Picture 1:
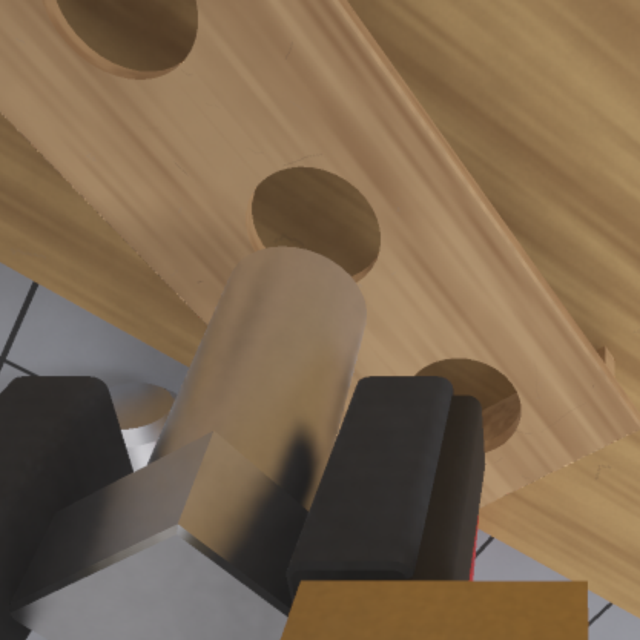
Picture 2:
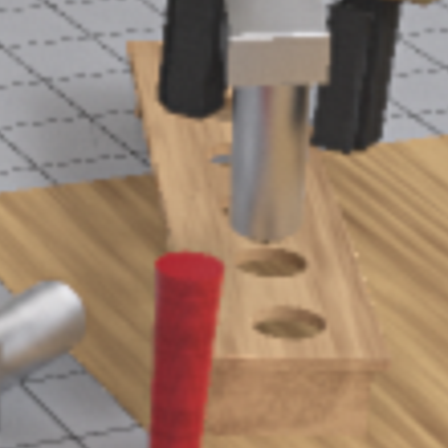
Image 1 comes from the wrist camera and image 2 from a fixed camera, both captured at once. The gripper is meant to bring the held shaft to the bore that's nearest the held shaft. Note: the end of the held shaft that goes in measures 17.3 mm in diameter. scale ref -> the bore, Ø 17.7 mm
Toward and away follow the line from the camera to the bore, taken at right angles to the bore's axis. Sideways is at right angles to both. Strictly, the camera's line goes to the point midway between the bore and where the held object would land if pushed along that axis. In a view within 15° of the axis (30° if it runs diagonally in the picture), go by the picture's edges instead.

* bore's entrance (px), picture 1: (313, 231)
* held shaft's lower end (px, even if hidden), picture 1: (300, 296)
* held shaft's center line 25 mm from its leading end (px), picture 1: (254, 430)
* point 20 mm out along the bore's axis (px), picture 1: (277, 305)
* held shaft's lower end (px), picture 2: (265, 229)
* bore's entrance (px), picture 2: (270, 262)
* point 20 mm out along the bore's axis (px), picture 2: (278, 181)
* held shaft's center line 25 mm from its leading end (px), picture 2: (269, 129)
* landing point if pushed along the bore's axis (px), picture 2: (261, 268)
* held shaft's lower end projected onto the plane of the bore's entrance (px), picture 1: (316, 261)
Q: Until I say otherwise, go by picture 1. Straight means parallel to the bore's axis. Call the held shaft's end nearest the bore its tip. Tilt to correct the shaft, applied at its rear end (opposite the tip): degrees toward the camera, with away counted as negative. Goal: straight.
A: 6°
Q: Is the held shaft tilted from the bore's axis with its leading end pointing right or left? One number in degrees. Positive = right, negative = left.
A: -3
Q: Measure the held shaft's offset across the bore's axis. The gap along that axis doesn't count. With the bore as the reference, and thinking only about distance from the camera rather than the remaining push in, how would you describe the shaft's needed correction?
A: Closer to the camera
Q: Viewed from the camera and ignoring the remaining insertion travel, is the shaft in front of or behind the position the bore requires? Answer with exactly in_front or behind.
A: behind
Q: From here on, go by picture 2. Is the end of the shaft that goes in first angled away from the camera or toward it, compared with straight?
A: away
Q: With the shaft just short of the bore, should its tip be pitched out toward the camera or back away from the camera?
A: Out toward the camera
